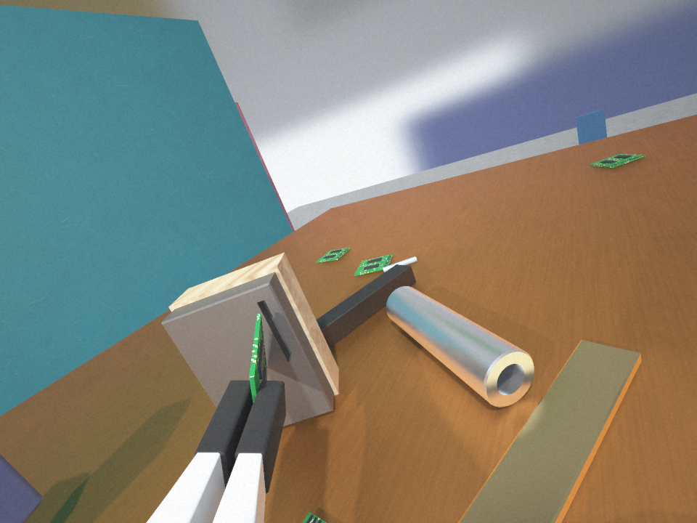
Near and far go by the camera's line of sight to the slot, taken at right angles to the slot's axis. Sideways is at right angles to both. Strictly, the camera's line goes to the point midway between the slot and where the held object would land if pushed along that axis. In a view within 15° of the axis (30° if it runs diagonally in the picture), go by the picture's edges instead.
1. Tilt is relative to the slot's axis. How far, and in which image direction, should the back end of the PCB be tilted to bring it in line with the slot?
10.7° to the left
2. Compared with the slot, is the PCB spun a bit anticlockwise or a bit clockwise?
clockwise
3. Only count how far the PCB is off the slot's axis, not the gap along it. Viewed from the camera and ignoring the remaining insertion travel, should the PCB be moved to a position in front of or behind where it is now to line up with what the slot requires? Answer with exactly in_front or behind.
in_front
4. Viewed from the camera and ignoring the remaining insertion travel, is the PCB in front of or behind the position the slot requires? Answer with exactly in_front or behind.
behind
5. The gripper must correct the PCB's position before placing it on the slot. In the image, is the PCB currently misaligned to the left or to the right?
To the left
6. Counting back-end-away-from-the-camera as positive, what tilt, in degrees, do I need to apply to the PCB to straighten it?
-4.9 degrees
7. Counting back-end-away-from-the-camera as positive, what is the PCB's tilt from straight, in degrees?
4.9 degrees
